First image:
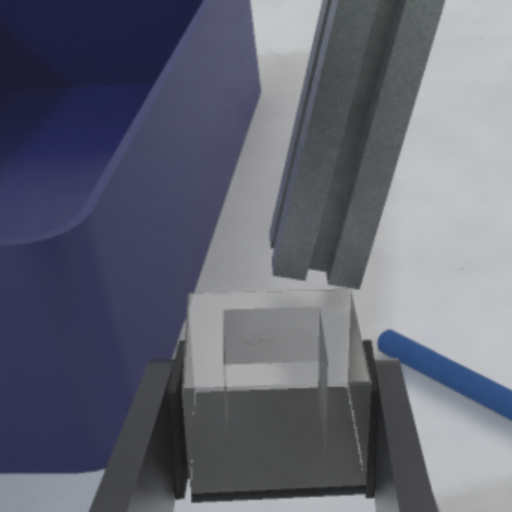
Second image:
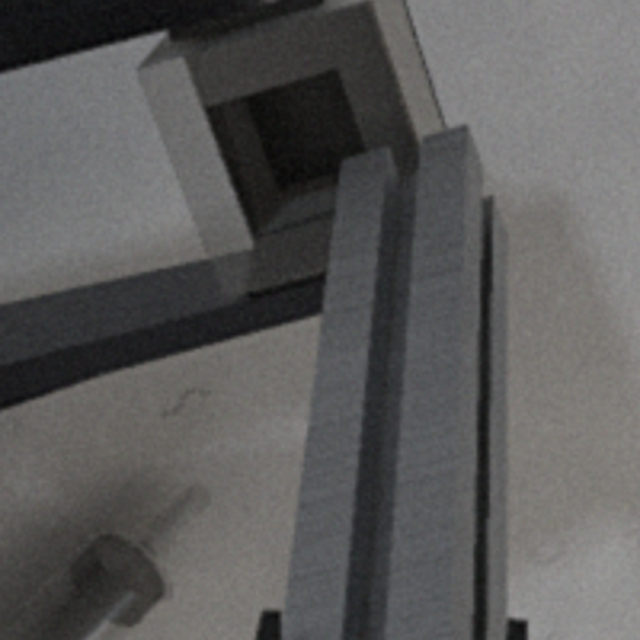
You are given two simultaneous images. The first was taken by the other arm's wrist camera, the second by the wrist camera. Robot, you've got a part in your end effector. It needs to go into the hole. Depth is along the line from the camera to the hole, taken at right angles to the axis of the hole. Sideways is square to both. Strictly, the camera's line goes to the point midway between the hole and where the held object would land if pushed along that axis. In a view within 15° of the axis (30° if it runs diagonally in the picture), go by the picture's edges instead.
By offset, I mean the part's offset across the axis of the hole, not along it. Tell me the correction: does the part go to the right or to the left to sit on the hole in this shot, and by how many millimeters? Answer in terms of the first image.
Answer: To the left, 6.7 millimeters
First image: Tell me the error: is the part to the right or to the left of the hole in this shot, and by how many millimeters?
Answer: To the right, 6.7 millimeters
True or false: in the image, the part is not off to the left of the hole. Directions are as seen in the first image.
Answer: True
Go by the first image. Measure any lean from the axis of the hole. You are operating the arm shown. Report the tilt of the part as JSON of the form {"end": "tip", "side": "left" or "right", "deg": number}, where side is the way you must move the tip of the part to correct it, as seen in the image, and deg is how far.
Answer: {"end": "tip", "side": "right", "deg": 12}
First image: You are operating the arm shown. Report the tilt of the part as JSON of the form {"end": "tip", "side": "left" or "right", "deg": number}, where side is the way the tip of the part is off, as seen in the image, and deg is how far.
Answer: {"end": "tip", "side": "left", "deg": 12}
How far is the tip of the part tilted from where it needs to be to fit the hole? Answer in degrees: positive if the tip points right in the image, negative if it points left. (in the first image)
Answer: -12°
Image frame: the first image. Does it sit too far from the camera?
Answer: Yes.
